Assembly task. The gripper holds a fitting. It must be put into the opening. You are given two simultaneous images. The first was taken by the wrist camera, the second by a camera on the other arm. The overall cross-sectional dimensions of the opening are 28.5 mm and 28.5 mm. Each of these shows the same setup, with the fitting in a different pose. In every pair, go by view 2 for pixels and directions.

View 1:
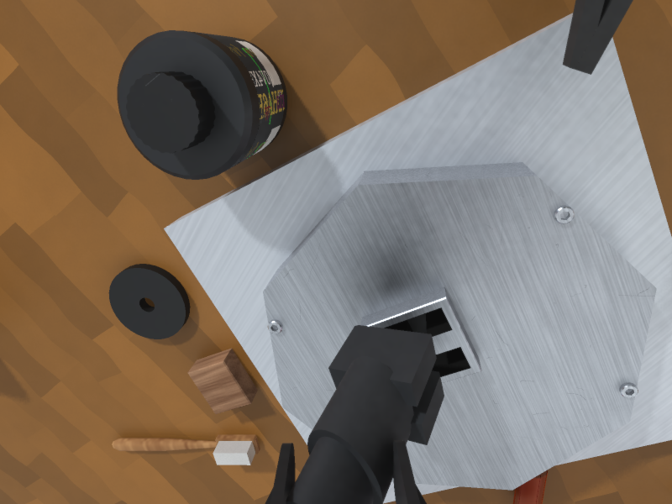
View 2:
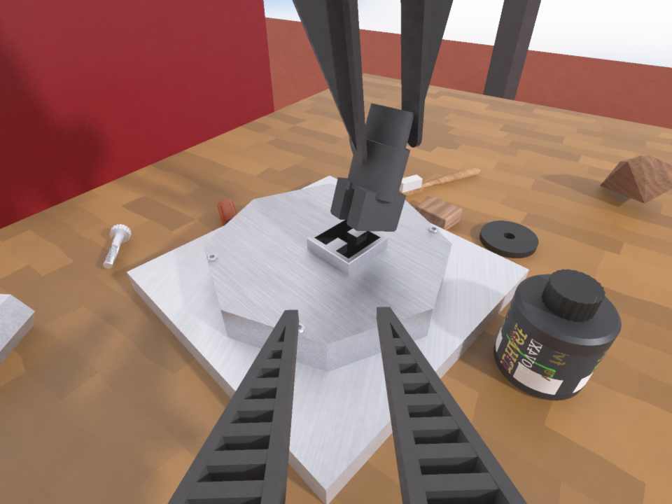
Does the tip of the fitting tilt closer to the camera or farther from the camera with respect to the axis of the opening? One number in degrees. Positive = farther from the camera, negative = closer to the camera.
-19
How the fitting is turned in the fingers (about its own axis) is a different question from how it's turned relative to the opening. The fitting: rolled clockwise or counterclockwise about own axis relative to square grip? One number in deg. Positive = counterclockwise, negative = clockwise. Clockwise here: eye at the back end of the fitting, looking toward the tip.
15
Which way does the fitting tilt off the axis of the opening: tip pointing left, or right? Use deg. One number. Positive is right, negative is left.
-12
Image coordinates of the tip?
x=362, y=222

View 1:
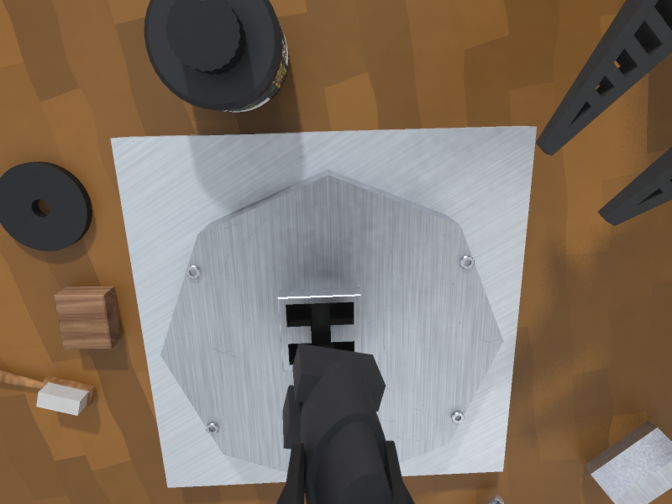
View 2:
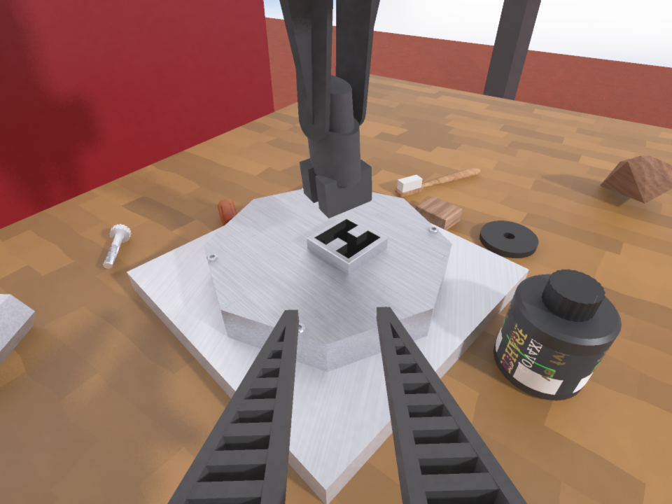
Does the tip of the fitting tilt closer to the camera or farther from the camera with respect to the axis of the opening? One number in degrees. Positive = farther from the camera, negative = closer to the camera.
4
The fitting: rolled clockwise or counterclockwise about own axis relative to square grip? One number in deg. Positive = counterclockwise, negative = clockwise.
-15
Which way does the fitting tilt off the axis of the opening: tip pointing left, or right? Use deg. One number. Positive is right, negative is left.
4
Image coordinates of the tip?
x=337, y=198

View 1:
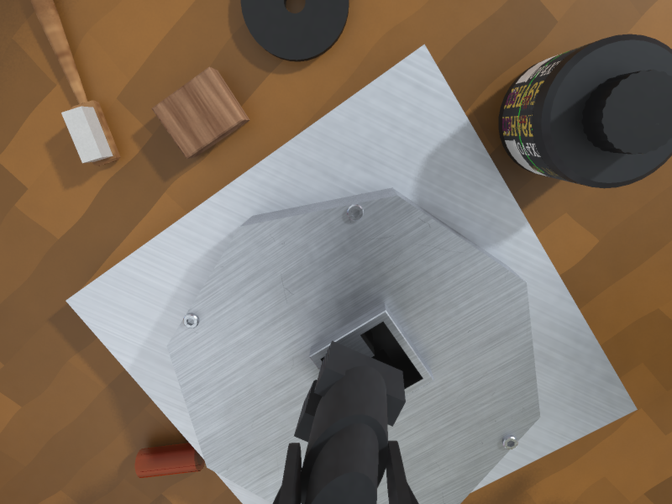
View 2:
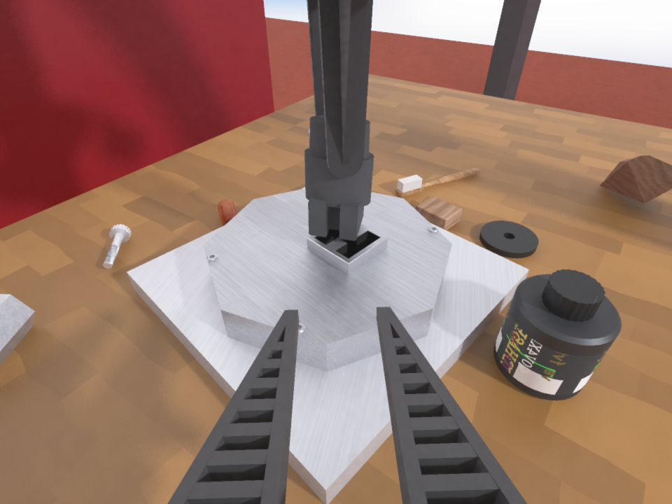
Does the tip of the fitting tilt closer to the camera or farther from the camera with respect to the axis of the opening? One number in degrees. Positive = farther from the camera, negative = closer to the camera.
-4
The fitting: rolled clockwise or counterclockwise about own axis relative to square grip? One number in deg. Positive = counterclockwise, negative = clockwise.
-24
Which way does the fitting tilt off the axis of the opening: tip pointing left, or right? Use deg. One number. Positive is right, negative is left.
-1
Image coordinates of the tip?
x=337, y=226
